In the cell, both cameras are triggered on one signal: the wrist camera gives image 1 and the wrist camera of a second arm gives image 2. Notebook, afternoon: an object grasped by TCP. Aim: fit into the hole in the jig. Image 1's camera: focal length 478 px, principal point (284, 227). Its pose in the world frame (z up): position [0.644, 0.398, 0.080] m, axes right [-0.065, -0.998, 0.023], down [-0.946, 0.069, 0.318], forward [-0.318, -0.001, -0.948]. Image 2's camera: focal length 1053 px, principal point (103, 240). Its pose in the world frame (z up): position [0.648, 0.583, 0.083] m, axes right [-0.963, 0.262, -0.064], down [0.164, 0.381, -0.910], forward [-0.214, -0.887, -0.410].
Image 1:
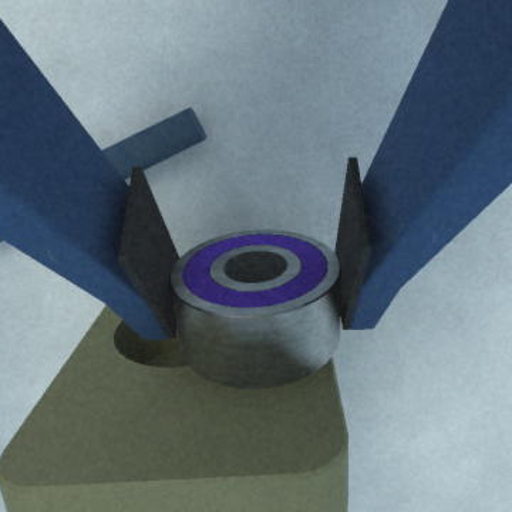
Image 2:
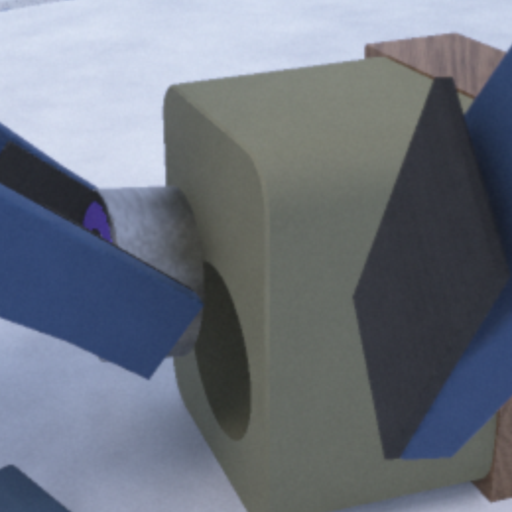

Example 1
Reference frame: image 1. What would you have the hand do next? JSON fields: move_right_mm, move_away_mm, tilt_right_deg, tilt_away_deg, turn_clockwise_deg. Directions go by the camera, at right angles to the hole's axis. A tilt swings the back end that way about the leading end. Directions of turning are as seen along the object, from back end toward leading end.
{"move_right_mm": -15.2, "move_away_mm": 11.7, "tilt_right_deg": 1, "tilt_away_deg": 7, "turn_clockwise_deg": 0}

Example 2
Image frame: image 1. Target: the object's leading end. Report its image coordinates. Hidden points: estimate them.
(260, 330)

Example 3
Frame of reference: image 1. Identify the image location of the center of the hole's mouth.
(190, 323)

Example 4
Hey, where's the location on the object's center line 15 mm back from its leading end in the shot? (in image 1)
(255, 269)

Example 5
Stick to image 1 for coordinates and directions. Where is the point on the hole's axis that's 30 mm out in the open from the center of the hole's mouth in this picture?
(175, 199)

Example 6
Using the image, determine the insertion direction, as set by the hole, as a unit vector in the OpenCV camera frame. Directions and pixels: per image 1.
[0.04, 0.95, 0.32]

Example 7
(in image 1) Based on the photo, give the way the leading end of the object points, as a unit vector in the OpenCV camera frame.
[0.04, 0.90, 0.43]

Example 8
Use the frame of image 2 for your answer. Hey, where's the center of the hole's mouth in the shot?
(218, 350)

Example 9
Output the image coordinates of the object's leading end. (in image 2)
(175, 271)

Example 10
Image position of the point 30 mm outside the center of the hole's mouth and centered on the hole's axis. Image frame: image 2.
(61, 379)

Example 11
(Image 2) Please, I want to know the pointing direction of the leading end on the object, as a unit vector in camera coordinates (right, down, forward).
[0.97, -0.05, 0.24]

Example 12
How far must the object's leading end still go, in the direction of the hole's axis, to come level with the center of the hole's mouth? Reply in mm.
3 mm

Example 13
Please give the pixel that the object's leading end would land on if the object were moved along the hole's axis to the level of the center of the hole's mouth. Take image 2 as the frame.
(188, 268)

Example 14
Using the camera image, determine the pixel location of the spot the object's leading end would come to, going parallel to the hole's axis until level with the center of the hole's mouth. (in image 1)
(261, 342)
